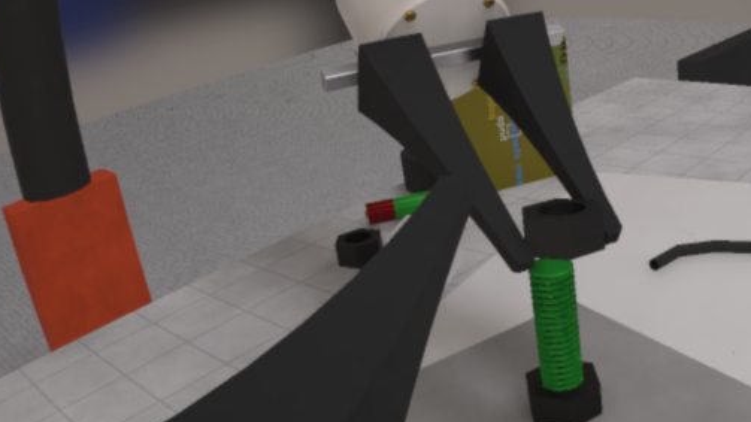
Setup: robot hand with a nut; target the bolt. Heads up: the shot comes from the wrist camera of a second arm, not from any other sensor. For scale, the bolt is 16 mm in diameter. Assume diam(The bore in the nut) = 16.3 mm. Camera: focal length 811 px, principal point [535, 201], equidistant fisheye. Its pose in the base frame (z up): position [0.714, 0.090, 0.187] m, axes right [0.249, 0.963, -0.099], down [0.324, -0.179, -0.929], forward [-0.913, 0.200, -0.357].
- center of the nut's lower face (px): [564, 247]
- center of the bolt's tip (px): [550, 265]
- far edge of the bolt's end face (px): [550, 256]
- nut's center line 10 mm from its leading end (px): [562, 219]
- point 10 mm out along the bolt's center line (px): [548, 238]
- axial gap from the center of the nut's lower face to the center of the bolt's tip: 5.3 mm
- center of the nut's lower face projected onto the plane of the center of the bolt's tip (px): [565, 261]
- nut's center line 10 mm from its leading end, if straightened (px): [561, 220]
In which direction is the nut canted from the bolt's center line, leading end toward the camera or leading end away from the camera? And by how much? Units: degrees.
toward, 6°
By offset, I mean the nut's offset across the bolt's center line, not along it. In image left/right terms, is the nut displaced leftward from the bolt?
No
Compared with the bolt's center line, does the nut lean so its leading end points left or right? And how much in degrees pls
left, 1°
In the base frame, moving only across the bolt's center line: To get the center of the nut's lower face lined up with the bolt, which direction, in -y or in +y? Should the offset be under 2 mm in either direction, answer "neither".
-y
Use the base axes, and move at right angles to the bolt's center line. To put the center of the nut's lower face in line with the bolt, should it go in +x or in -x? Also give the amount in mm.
+x, 0.6 mm
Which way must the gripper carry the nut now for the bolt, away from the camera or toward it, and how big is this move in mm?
Toward the camera, 1.9 mm.
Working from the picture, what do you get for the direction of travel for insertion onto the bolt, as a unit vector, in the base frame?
[0.00, 0.00, -1.00]
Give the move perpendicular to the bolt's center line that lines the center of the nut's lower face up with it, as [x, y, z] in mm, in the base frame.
[0.6, -5.5, 0.0]
